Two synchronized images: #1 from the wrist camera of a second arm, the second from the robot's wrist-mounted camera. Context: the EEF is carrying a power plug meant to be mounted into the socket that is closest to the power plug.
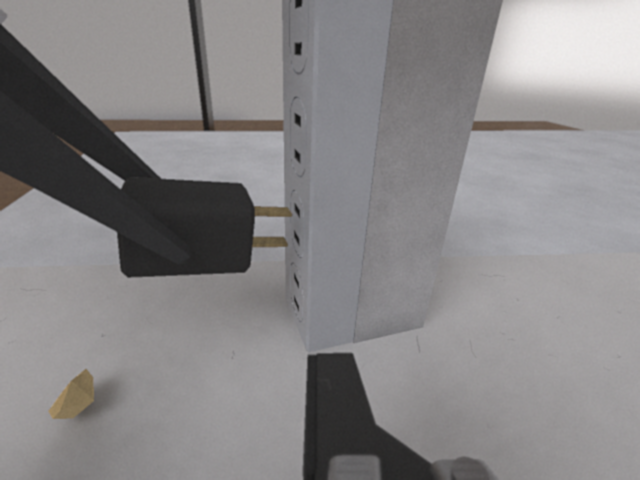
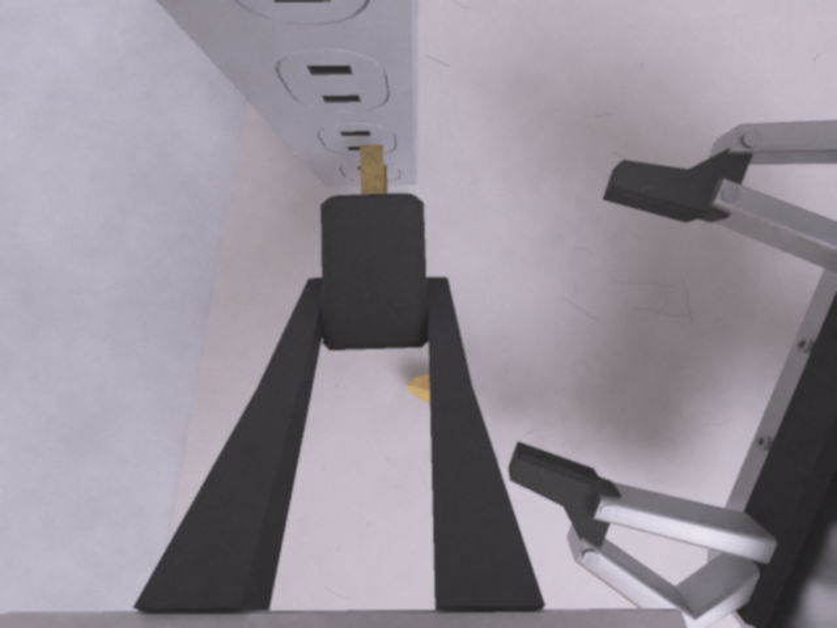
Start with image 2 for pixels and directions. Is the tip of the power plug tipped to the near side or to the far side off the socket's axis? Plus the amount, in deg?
8 degrees to the far side

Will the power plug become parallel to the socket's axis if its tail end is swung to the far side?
Yes

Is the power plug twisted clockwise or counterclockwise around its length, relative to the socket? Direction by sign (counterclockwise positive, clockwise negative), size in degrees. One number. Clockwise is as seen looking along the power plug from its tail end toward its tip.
0

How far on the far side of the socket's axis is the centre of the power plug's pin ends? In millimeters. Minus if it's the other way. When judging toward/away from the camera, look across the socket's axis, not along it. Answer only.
-2.2

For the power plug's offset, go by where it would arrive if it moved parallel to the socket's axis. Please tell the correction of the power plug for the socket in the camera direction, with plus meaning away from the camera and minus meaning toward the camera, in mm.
+2.2 mm

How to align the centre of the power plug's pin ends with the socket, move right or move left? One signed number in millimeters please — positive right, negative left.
-4.5
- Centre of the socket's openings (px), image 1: (296, 224)
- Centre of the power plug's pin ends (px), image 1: (288, 227)
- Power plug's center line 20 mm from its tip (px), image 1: (235, 226)
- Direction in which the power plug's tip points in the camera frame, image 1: [0.93, -0.01, 0.38]
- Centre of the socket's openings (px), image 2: (358, 141)
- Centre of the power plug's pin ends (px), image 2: (374, 155)
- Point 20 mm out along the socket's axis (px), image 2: (360, 210)
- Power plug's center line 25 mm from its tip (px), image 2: (376, 240)
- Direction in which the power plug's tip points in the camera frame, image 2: [-0.03, -1.00, 0.08]
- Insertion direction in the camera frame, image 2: [-0.01, -1.00, -0.06]
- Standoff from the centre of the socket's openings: 4.8 mm
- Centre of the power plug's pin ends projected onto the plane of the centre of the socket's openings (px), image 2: (373, 139)
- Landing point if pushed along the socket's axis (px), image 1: (300, 225)
